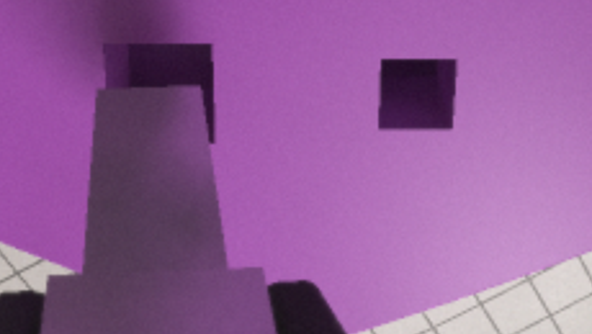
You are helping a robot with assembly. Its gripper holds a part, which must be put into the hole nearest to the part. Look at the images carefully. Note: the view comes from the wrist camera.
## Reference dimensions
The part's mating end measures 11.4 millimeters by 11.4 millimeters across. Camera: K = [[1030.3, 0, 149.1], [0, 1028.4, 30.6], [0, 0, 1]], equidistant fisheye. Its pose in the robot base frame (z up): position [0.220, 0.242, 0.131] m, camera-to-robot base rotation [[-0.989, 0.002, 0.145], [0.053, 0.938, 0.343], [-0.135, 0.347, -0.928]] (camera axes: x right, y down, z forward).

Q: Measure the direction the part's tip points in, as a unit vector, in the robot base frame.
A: [0.15, -0.01, -0.99]

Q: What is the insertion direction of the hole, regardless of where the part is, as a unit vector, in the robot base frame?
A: [0.00, 0.00, -1.00]

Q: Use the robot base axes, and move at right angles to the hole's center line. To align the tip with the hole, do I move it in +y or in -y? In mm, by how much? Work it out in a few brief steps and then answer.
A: Move right ≈ -0.2 mm, along [-0.95, 0.32, 0.00]
Move away from the camera ≈ -0.6 mm, along [0.32, 0.95, 0.00]
y: -0.2 × 0.32 + -0.6 × 0.95 = -0.6 mm
So: 0.6 mm -y

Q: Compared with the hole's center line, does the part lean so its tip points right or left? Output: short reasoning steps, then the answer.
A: Tip at (150, 131)
30 mm back along its center line: (155, 282)
If it were straight, that would be at (103, 281)
The difference has a component of 50.2 px right
At about 11.52 px/mm, that's 50.2 / 11.52 = 4.4 mm
Its rear end leans asin(4.4 / 30) = 8° that way, so its tip points left
So: Left

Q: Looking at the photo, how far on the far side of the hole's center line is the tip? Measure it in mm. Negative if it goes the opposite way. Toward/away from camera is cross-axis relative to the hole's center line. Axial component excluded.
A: 0.6

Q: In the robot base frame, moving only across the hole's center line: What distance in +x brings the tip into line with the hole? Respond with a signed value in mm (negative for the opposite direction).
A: 0.0

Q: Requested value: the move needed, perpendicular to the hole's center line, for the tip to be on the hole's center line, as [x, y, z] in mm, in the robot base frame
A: [0.0, -0.6, 0.0]

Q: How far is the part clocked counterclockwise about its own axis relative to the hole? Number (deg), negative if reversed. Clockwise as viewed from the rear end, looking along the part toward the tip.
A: -1

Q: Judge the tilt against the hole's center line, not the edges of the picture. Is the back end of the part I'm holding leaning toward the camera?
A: Yes.
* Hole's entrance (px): (159, 94)
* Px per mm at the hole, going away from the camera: 7.5
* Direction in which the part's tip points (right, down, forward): [-0.02, -0.35, 0.94]
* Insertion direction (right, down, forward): [0.14, -0.35, 0.93]
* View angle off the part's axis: 26 degrees
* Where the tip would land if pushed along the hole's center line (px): (160, 98)
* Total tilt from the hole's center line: 9 degrees
